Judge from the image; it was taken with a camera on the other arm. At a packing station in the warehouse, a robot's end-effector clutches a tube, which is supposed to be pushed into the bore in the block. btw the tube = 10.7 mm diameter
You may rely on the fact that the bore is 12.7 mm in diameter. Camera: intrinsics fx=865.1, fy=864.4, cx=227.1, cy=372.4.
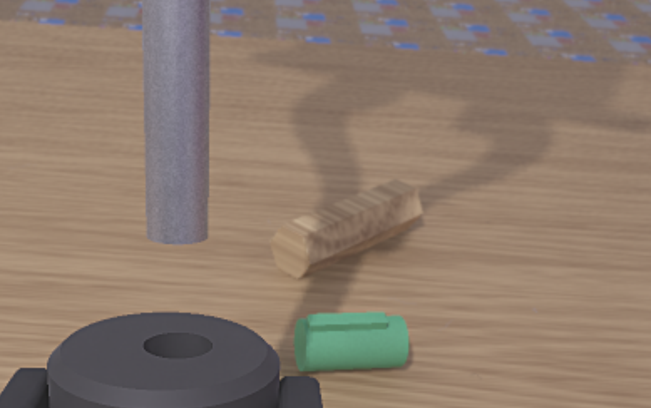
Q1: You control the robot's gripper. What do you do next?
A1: It's lined up and straight, so push it straight in.
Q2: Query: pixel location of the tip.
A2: [177, 236]
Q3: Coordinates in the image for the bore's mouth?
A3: [178, 345]
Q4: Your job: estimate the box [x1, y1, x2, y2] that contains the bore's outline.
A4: [143, 332, 212, 358]
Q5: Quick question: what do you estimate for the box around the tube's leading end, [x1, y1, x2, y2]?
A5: [146, 228, 208, 244]
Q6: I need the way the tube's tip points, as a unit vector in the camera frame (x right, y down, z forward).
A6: [-0.02, 0.91, 0.40]
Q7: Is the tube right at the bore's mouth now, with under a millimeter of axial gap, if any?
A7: no
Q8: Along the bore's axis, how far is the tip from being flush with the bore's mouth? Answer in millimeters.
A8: 20 mm
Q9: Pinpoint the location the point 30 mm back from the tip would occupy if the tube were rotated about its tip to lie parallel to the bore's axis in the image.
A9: [176, 51]
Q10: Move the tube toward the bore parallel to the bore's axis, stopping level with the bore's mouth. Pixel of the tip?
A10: [178, 345]
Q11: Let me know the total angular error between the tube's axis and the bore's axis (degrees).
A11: 0 degrees
